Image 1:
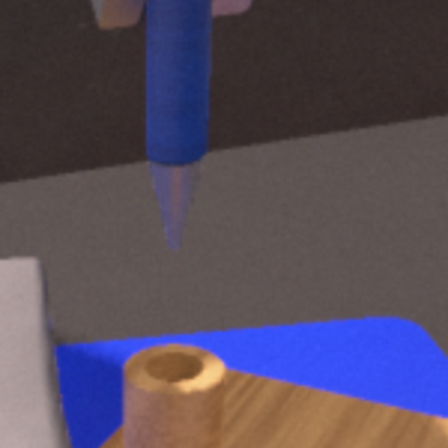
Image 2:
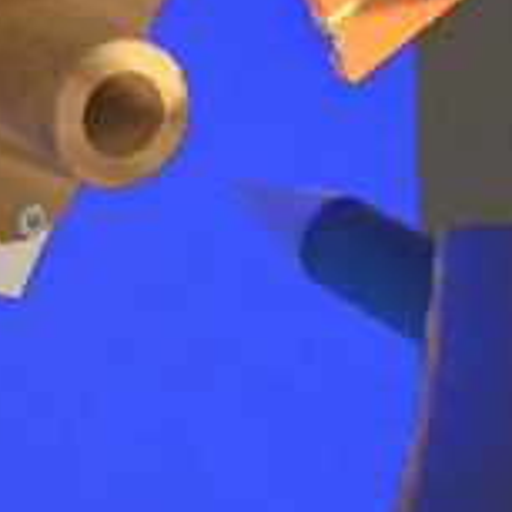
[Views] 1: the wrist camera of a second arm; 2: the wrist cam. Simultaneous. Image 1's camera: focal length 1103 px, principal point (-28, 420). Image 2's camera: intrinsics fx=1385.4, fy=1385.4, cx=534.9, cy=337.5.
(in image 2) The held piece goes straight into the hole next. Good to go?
Yes. It's lined up and straight, so push it straight in.
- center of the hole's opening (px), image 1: (174, 366)
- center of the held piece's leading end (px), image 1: (174, 247)
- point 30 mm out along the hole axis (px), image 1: (176, 213)
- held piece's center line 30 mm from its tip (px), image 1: (177, 73)
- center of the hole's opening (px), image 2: (124, 115)
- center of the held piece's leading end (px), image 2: (240, 184)
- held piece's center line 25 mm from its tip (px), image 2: (388, 269)
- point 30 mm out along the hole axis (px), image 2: (274, 202)
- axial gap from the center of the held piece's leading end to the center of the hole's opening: 24 mm
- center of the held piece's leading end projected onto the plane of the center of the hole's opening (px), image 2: (124, 117)
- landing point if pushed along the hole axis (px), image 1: (172, 366)
